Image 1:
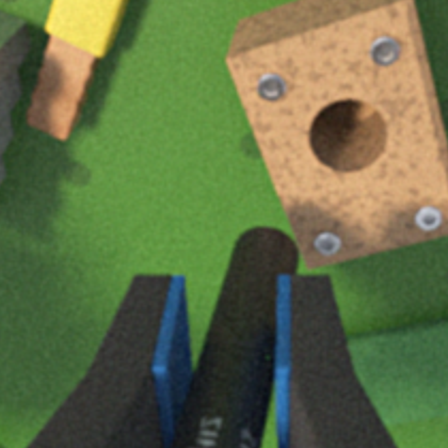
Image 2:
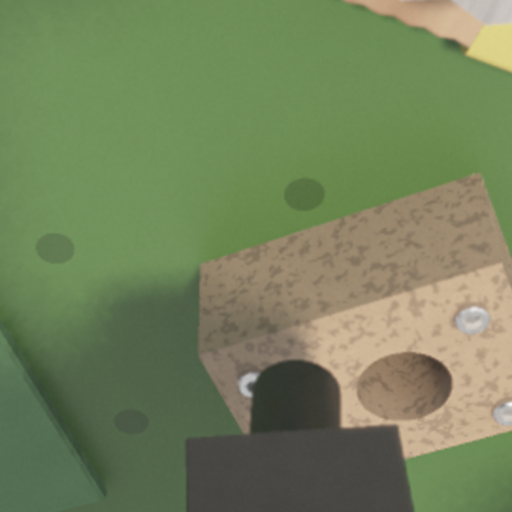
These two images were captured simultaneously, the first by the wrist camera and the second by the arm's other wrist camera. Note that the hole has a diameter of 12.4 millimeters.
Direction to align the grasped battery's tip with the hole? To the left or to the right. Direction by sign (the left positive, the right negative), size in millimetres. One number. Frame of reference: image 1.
-11
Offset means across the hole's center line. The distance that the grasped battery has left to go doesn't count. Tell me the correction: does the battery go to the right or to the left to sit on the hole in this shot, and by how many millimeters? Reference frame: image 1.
To the right, 11 millimeters
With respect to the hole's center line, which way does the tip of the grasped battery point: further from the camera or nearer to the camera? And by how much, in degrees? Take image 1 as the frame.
Nearer, 3°
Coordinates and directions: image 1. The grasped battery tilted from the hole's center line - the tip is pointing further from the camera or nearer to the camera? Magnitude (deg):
Nearer, 3°
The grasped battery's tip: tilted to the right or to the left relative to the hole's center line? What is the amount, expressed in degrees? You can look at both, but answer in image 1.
Right, 4°
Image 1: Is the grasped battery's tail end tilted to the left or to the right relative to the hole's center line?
Left
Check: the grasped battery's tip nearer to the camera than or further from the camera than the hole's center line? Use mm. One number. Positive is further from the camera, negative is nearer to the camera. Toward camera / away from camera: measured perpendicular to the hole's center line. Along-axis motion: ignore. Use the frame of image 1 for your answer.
15
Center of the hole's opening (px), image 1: (347, 136)
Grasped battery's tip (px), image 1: (266, 252)
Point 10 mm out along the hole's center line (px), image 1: (348, 166)
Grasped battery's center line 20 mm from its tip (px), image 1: (244, 338)
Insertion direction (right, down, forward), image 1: [0.07, -0.61, 0.79]
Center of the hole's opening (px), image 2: (404, 387)
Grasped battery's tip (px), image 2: (296, 391)
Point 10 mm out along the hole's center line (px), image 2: (412, 443)
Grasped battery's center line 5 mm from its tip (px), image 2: (295, 420)
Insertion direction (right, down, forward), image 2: [0.04, -0.66, 0.75]
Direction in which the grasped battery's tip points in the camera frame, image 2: [0.09, -0.60, 0.79]
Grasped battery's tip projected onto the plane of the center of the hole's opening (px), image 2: (292, 323)
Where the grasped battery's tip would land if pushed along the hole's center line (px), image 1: (272, 212)
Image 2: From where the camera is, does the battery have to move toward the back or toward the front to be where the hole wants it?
back
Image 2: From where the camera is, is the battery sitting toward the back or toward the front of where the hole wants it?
front
